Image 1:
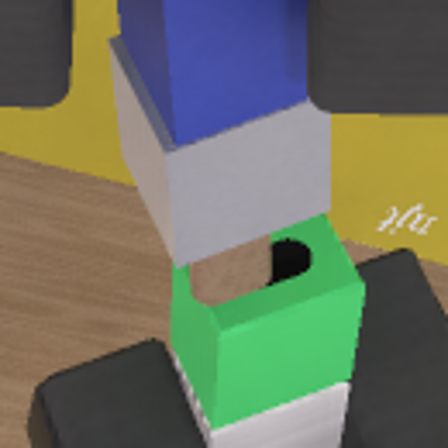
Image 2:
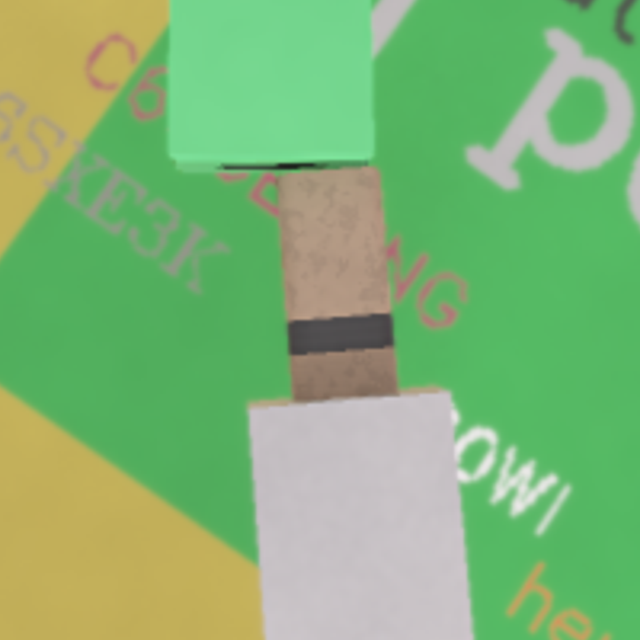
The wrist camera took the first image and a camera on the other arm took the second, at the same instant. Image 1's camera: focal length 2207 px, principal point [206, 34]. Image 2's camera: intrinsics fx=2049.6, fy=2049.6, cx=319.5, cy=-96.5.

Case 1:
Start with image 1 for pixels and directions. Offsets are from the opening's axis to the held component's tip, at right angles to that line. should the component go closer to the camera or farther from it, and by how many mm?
farther from the camera, 1.9 mm
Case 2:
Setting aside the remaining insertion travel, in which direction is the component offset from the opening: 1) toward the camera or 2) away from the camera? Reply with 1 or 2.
1
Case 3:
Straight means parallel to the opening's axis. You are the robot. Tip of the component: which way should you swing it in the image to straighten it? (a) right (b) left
b
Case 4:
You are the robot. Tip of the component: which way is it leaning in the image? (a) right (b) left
a
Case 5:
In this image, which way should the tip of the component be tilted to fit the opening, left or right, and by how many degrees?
Left, 4 degrees
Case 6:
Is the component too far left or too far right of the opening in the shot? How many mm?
Left, 2.5 mm
